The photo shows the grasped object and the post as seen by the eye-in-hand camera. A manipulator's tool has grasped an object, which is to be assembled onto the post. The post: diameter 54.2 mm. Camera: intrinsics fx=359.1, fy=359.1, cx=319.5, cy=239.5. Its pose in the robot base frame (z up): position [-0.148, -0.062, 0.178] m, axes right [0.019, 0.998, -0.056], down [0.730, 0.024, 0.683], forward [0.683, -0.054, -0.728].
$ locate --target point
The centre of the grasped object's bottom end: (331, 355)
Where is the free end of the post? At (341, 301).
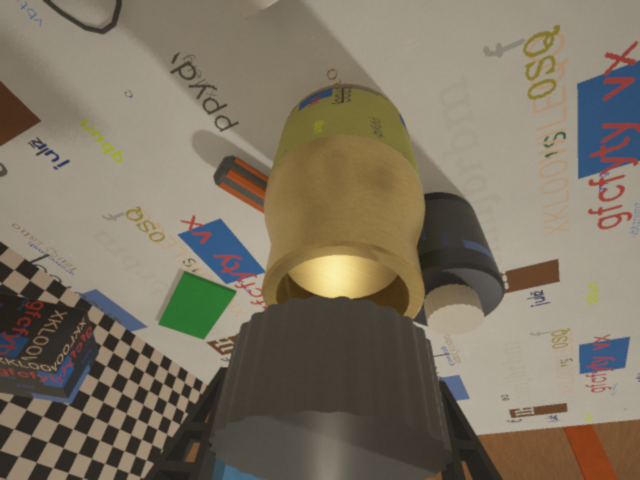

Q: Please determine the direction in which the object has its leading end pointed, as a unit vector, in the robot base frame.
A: [0.00, 0.00, -1.00]
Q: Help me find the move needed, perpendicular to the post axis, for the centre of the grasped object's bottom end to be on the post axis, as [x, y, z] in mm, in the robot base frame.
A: [-4.1, 2.8, 0.0]
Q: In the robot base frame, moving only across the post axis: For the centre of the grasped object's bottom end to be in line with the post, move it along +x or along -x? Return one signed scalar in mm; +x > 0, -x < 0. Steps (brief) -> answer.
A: Move right ≈ 2.7 mm, along [0.00, 1.00, 0.00]
Move farther from the camera ≈ -4.1 mm, along [1.00, 0.00, 0.00]
x: 2.7 × 0.0 + -4.1 × 1.0 = -4.1 mm
Answer: -4.1
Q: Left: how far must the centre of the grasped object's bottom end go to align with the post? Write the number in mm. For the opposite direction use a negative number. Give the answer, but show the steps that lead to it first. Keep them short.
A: Leading end at (331, 355), post at (341, 301)
Gap along the axis ≈ 17.5 mm
Pushed straight on, it lands at (333, 309)
Its miss has a component of 8.1 px left
Scale that way ≈ 2.96 px/mm
Offset = 8.1 / 2.96 = 2.7 mm
Answer: -2.7
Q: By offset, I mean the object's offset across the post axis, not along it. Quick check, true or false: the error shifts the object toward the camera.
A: False
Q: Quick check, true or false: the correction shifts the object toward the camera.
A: True
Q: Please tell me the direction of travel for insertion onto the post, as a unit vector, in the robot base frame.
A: [0.00, 0.00, -1.00]
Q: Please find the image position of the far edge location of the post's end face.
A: (340, 343)
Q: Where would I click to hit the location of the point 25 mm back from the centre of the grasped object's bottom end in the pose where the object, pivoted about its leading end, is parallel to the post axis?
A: (328, 445)
